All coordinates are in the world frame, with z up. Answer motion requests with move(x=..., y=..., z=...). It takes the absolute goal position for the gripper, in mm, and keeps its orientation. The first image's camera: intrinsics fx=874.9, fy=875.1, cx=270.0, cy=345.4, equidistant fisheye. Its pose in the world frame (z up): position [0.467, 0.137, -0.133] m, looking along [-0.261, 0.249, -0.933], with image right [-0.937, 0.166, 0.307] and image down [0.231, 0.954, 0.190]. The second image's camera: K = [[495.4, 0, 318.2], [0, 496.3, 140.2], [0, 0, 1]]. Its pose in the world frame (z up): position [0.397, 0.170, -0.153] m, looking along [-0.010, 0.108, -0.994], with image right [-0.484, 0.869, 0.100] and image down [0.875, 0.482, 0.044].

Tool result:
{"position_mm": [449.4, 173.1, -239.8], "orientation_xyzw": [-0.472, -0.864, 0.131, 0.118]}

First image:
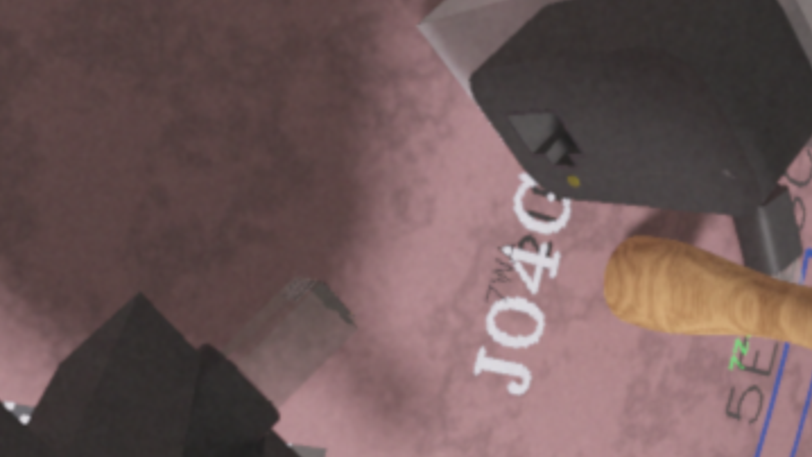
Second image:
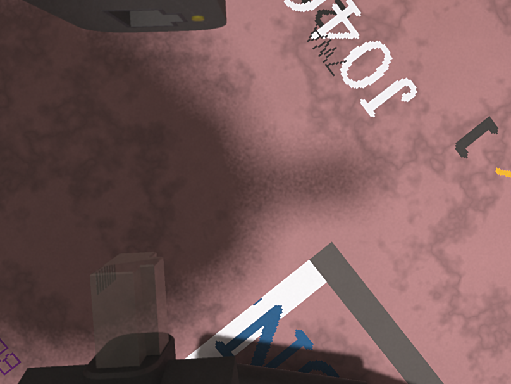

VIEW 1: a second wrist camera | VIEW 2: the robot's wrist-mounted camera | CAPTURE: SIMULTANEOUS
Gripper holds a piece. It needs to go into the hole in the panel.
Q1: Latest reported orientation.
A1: [-0.472, -0.864, 0.131, 0.118]
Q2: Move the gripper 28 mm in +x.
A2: move(x=477.4, y=173.1, z=-239.8)
